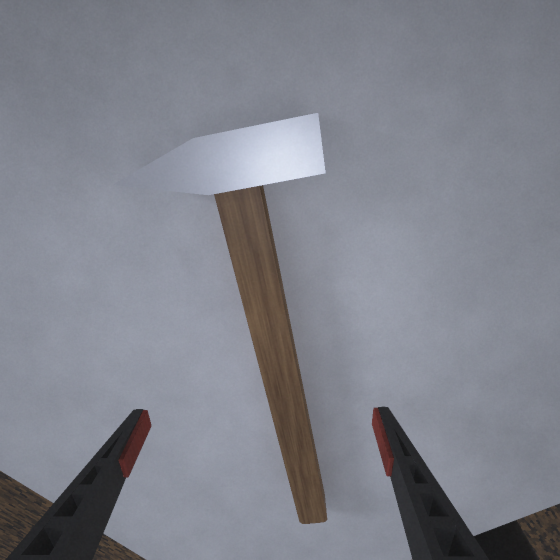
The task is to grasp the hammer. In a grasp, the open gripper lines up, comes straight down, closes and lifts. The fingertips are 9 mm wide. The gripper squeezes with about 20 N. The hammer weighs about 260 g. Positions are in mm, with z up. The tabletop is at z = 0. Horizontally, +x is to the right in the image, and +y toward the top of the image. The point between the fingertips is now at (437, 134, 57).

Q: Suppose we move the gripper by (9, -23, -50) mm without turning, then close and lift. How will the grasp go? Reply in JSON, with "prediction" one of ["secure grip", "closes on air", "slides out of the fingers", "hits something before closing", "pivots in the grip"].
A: {"prediction": "pivots in the grip"}

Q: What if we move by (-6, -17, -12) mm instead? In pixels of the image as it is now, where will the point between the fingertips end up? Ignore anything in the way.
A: (249, 422)

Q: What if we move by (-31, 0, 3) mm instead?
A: (179, 420)
